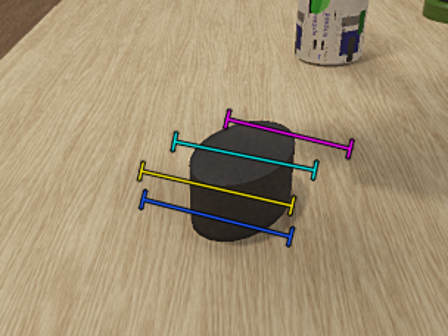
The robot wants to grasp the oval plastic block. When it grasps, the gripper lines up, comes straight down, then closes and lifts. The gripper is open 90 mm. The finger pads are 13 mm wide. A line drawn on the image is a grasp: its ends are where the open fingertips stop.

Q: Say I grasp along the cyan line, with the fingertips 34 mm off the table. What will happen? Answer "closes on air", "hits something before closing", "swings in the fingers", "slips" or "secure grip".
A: secure grip
